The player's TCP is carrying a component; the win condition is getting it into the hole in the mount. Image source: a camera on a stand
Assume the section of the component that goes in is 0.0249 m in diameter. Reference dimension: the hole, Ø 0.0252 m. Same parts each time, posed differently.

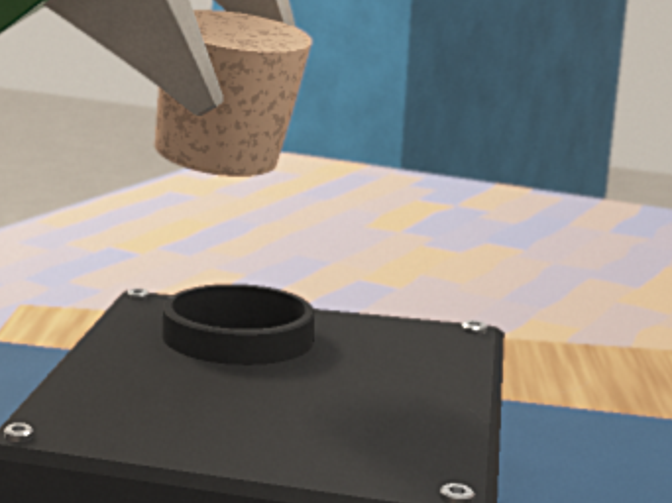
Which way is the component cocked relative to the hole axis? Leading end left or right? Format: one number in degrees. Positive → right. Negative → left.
-8

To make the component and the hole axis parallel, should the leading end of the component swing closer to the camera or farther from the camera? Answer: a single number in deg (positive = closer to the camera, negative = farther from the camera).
7

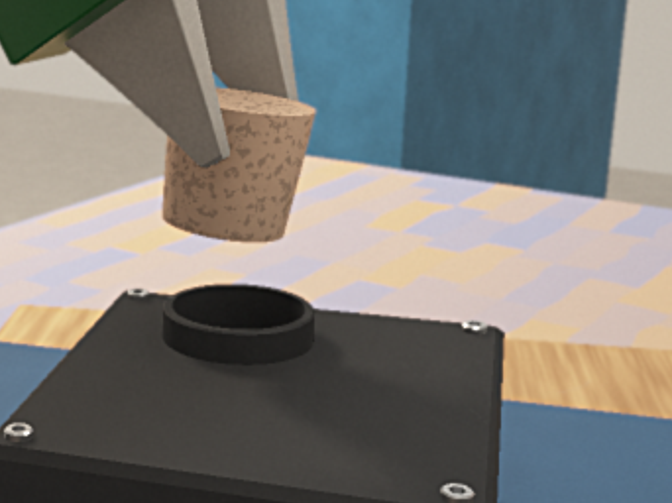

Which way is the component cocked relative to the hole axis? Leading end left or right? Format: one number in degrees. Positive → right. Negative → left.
-8

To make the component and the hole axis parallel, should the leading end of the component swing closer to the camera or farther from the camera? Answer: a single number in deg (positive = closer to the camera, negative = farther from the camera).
-2

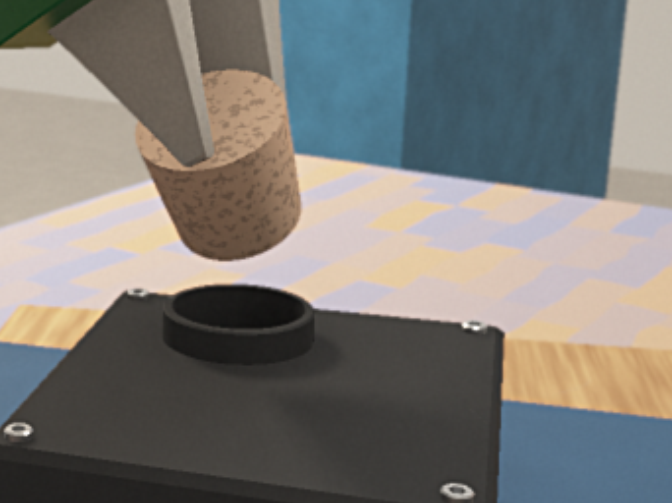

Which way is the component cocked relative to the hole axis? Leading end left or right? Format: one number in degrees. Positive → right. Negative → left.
14

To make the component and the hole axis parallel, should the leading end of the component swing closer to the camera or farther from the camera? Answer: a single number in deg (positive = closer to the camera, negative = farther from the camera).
28

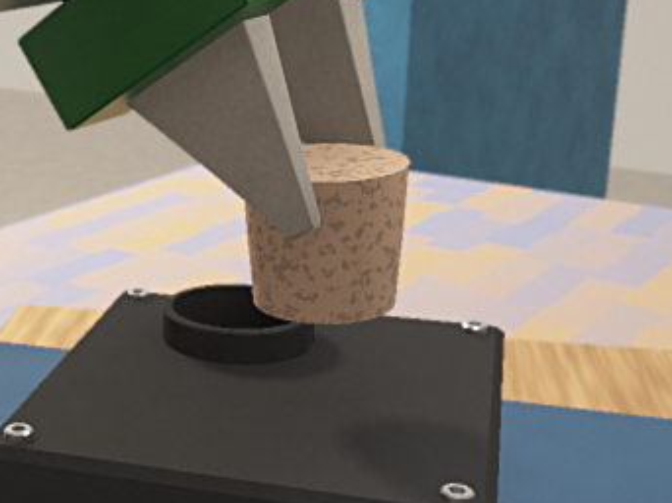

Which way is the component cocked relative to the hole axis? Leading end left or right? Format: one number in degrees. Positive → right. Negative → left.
2

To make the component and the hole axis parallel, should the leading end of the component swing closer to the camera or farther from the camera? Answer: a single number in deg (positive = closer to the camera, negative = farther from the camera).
1

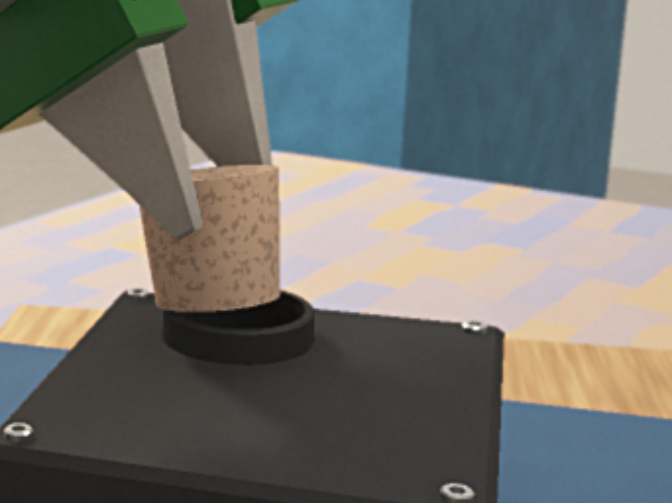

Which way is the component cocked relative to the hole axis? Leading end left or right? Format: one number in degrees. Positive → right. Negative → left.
6

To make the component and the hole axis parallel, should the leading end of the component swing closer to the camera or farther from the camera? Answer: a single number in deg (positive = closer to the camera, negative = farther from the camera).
-8

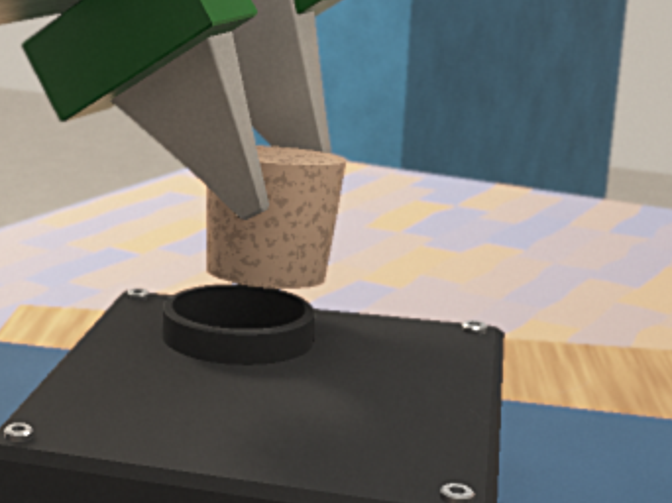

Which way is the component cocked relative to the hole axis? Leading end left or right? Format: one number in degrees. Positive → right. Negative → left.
-3

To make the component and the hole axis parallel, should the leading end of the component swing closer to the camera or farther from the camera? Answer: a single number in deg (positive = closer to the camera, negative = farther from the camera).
-5

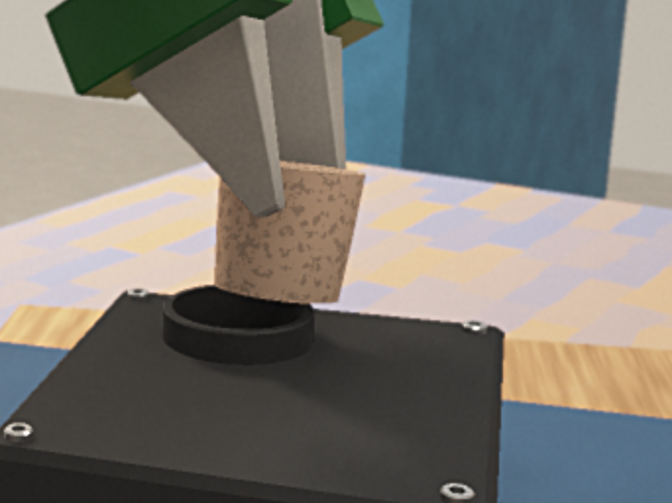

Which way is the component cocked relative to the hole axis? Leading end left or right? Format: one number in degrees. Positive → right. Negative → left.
-5

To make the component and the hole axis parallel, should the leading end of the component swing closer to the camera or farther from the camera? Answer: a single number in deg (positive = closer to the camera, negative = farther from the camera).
-10

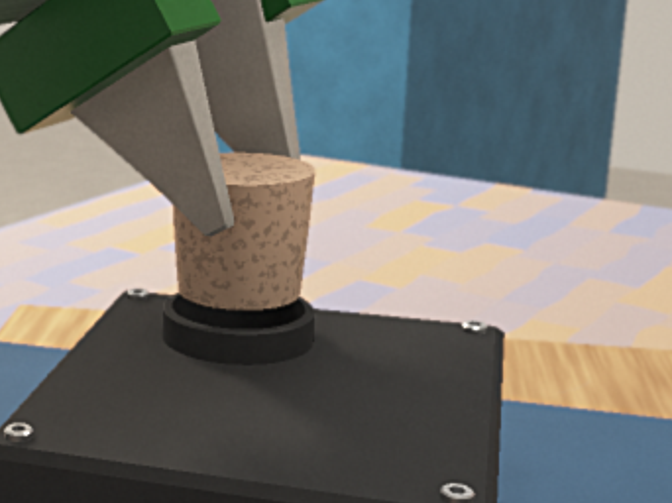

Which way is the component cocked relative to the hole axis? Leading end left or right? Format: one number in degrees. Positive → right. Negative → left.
0

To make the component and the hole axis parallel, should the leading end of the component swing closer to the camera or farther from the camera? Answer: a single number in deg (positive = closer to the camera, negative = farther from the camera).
0
